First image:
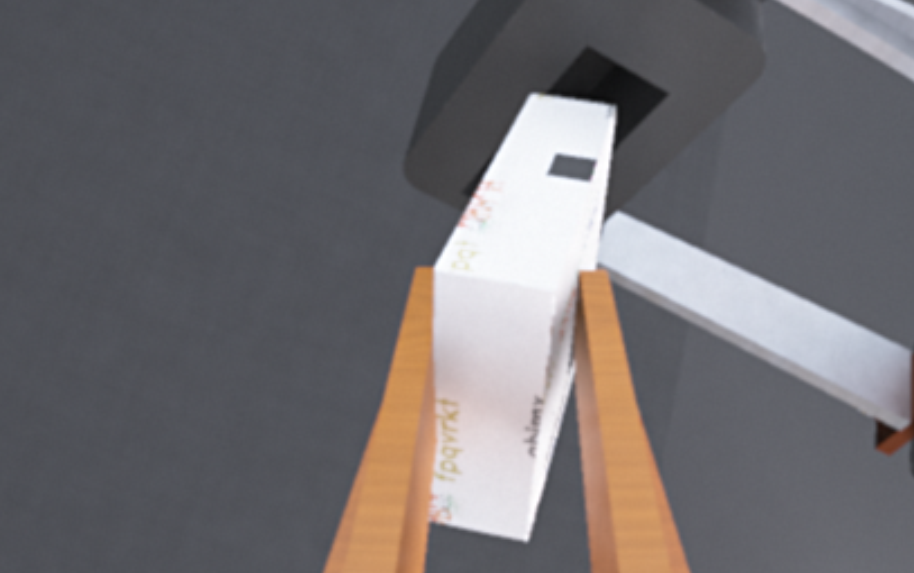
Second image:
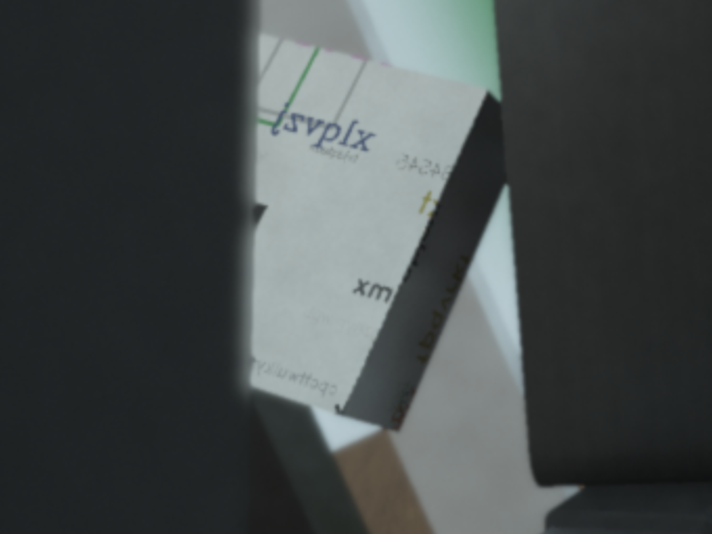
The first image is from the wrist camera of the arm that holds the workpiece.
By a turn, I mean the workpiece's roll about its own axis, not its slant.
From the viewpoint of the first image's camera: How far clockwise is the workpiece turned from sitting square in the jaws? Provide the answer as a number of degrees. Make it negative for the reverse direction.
3.2
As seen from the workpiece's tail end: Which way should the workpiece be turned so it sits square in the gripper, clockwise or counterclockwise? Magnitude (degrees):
counterclockwise, 3.2°
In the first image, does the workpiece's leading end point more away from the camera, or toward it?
away
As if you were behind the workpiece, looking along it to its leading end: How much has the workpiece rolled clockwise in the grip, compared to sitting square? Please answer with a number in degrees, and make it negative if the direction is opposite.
3.2
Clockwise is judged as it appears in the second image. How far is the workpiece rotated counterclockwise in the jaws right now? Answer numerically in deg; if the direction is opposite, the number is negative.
3.2
